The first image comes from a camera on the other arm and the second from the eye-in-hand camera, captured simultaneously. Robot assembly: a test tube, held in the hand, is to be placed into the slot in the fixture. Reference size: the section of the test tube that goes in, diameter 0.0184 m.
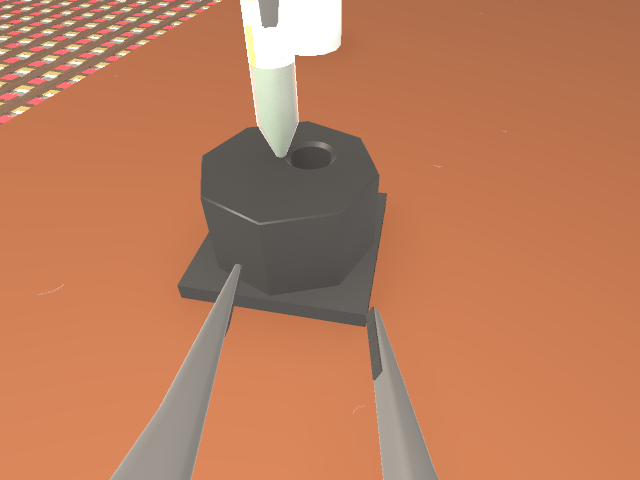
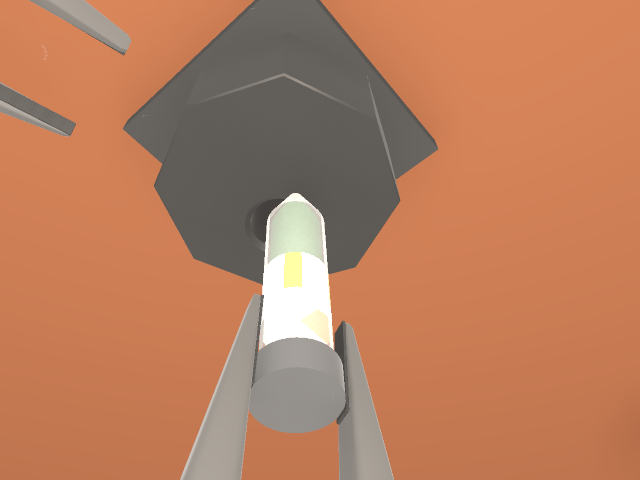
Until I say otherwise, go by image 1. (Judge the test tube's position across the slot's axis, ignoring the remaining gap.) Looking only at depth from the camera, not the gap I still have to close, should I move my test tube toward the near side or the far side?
Toward the far side.
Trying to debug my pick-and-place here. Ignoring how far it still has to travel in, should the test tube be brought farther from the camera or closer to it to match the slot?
Farther
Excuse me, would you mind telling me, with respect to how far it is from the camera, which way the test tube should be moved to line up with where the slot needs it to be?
Farther from the camera
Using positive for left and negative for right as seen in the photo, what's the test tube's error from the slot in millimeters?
+13.7 mm
